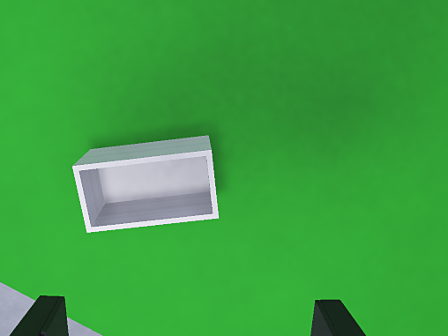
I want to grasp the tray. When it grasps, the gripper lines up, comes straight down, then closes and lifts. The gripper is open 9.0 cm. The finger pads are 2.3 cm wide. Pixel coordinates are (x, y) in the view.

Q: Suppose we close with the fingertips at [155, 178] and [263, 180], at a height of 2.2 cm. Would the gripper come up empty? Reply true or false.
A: false
